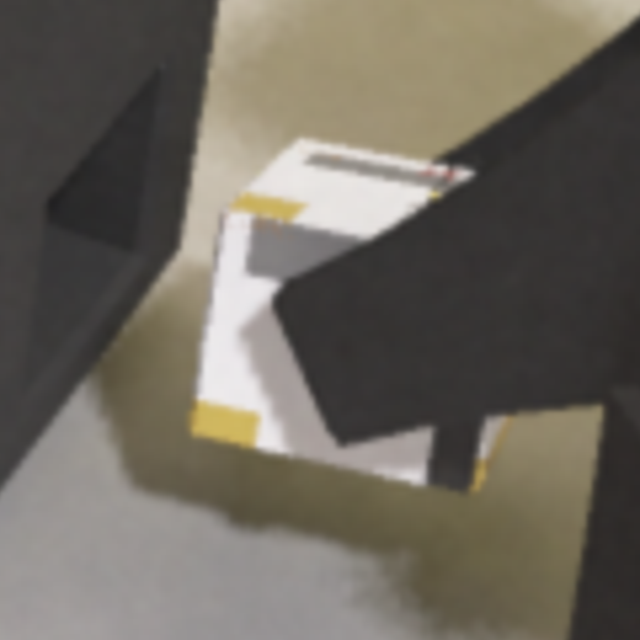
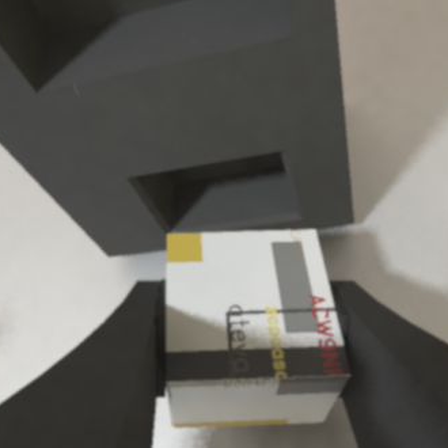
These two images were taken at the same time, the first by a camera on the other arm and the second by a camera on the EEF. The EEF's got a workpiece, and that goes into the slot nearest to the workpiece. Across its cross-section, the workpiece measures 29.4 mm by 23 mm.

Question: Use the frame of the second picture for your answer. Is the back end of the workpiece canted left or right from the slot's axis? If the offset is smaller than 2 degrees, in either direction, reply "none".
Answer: right
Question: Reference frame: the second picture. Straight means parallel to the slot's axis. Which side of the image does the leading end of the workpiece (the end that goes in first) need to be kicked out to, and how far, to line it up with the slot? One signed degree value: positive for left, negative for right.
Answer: -2°
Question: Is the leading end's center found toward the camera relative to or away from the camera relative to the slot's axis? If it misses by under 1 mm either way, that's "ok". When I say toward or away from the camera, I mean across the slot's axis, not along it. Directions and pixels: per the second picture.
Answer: away
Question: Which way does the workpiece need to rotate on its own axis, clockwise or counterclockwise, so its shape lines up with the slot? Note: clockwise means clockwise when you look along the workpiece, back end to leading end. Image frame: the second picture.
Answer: counterclockwise
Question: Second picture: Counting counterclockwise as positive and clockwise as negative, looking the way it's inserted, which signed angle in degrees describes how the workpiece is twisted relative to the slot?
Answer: -16°
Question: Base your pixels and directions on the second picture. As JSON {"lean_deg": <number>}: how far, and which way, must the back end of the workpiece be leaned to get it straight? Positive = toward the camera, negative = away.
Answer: {"lean_deg": -6}
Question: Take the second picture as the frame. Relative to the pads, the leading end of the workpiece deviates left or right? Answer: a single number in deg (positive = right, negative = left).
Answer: -2
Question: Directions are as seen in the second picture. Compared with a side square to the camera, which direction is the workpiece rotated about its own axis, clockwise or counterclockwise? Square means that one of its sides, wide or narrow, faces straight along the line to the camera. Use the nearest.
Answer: clockwise
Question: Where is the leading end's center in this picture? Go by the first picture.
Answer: (242, 279)
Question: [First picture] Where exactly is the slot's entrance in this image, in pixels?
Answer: (101, 233)
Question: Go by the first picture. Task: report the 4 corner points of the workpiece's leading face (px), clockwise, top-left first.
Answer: (220, 212), (290, 145), (261, 338), (188, 423)
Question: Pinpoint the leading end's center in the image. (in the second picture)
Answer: (237, 260)
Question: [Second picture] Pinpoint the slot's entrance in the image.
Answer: (219, 199)
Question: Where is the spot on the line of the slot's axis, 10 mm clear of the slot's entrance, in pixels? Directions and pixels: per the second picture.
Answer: (221, 238)
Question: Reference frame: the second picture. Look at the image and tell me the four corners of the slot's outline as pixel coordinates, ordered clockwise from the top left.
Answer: (134, 180), (280, 155), (297, 217), (171, 235)
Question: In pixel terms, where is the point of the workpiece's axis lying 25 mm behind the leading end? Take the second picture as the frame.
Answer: (250, 381)
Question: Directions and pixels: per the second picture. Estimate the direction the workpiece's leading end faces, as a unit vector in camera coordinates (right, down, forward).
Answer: [-0.04, -0.72, 0.69]
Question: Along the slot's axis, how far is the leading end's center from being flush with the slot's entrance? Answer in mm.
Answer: 14.6 mm
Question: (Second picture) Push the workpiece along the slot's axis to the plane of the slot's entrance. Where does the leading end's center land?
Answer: (234, 202)
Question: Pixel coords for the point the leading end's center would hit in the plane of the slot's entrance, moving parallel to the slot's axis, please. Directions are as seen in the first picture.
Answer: (110, 235)
